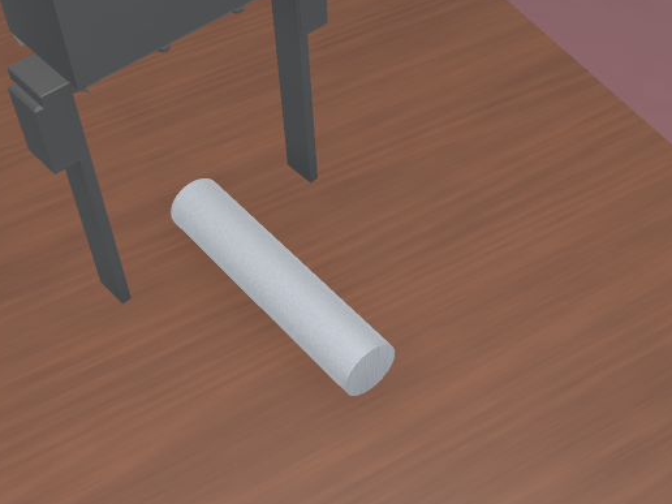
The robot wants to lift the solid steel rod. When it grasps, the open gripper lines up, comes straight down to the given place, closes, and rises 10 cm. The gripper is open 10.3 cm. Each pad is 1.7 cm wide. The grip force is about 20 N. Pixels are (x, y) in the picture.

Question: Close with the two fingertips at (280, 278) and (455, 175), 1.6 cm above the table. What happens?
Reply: A finger hits the solid steel rod on the way in.
